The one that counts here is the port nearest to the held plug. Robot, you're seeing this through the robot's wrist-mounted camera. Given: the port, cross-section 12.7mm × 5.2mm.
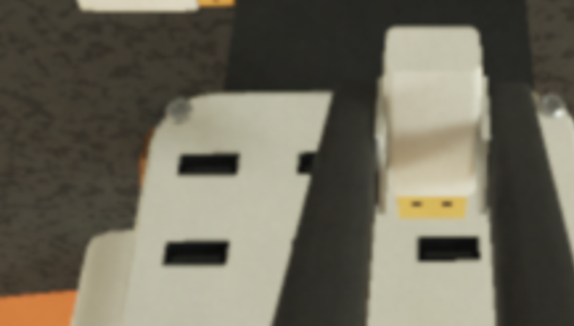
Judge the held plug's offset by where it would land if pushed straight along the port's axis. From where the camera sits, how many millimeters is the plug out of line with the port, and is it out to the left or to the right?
3 mm, to the left

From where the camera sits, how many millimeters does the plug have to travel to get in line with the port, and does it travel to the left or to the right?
3 mm, to the right

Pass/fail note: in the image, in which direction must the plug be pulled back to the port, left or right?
Right

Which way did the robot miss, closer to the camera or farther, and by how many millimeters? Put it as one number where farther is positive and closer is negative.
-3 mm
